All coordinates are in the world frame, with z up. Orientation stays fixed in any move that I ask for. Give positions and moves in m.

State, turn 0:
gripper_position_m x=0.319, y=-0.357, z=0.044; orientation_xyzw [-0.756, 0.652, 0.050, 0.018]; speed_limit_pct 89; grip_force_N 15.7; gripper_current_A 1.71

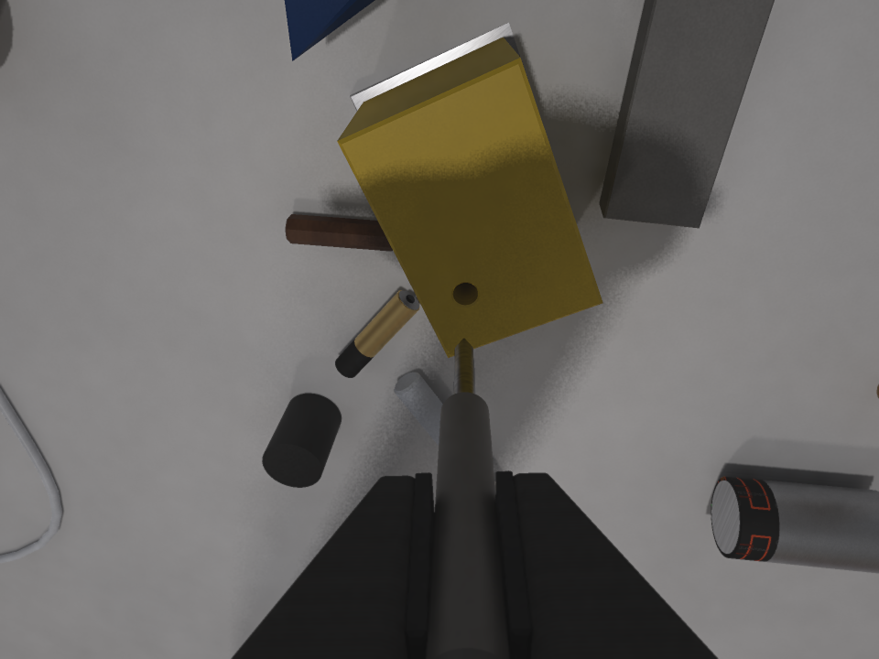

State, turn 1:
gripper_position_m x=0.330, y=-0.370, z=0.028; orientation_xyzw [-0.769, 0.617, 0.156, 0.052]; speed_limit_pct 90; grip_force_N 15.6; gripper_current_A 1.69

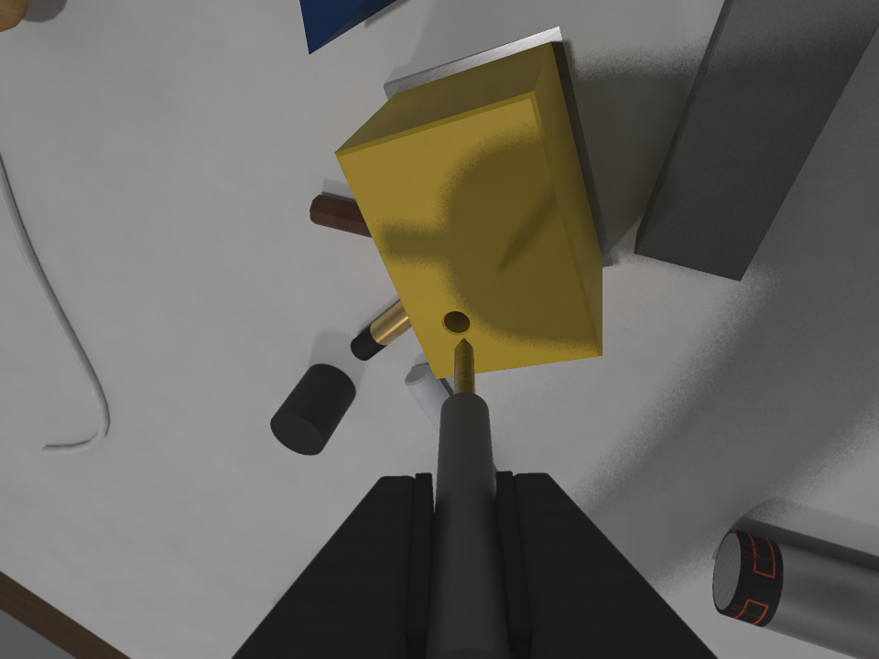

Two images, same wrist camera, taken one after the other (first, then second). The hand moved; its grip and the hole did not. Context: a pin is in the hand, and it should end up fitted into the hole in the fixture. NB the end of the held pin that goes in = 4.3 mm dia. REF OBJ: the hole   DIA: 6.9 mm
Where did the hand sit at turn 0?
x=0.319, y=-0.357, z=0.044

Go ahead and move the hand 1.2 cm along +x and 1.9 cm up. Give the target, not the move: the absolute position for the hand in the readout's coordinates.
x=0.342, y=-0.370, z=0.047

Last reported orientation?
[-0.769, 0.617, 0.156, 0.052]
